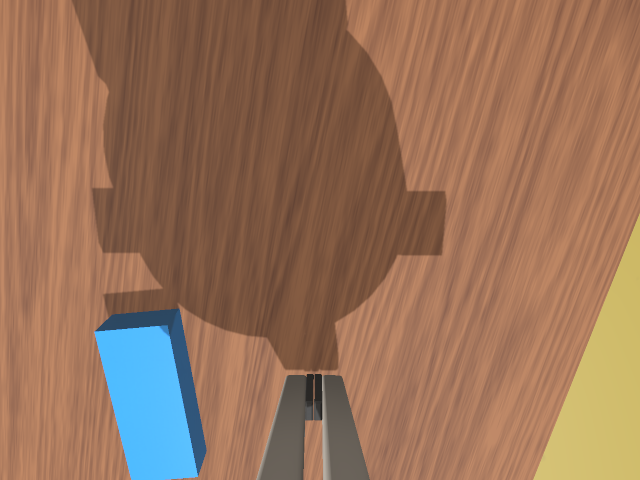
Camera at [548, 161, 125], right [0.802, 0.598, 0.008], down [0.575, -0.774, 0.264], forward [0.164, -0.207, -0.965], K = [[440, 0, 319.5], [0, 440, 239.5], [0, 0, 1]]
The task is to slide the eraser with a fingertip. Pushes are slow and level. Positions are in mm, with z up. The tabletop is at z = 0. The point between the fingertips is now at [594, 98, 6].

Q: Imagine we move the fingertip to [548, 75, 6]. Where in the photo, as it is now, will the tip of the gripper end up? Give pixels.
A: [146, 356]

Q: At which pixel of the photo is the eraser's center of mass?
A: [155, 396]

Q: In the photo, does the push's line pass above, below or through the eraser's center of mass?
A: Above it

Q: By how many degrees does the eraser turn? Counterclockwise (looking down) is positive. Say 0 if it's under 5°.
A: 36
